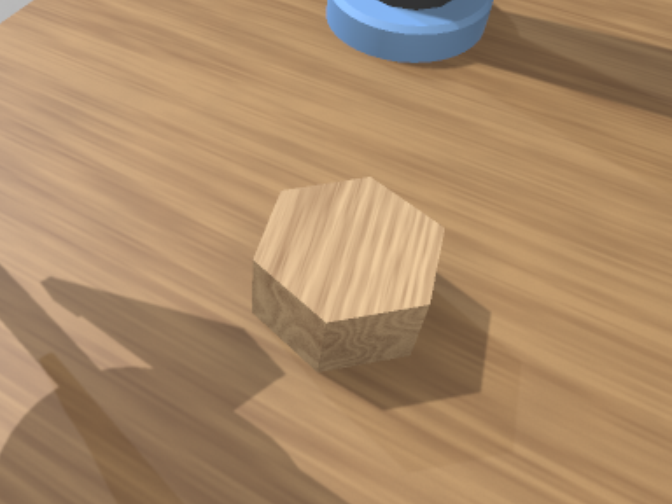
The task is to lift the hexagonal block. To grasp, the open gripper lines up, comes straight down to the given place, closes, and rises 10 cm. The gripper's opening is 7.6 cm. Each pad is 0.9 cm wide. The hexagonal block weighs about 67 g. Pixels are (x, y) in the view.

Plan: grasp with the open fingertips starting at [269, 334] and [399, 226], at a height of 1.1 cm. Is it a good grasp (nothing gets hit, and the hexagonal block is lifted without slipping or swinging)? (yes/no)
yes
